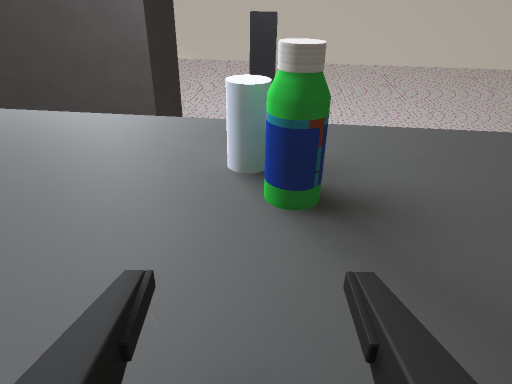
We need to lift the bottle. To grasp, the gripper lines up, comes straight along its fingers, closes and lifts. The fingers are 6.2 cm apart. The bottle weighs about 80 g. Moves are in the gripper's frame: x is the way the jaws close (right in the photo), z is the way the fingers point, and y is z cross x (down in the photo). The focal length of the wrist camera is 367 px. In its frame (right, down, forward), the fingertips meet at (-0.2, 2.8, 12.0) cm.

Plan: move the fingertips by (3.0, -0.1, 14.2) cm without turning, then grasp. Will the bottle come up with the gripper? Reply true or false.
true

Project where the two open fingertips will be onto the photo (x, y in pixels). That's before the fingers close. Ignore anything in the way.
(250, 131) and (343, 132)
